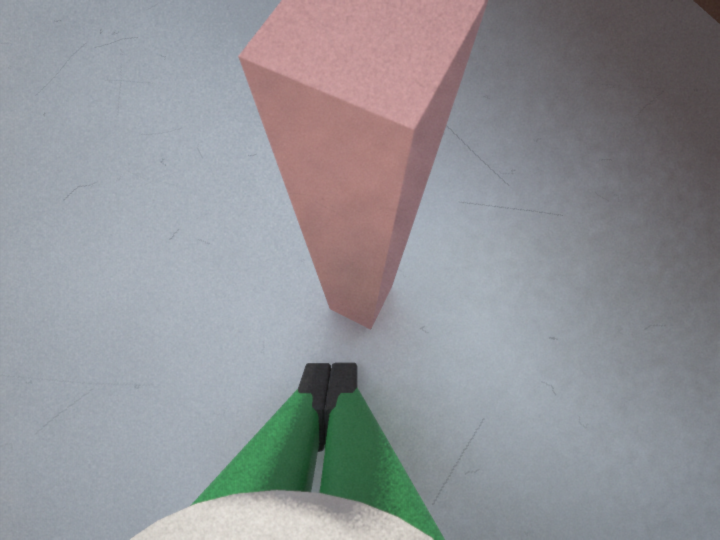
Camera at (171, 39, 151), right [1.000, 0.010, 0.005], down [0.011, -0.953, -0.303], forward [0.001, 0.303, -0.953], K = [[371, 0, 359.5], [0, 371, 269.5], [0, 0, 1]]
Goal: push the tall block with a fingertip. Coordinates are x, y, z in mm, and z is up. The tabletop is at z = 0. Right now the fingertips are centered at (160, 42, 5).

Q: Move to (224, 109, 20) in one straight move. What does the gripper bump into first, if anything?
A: The tall block

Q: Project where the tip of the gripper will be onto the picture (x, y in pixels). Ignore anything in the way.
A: (494, 205)

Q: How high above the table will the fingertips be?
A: 20 mm

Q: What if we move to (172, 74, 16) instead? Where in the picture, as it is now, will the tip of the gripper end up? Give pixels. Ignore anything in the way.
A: (364, 292)

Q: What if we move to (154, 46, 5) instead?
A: (314, 369)
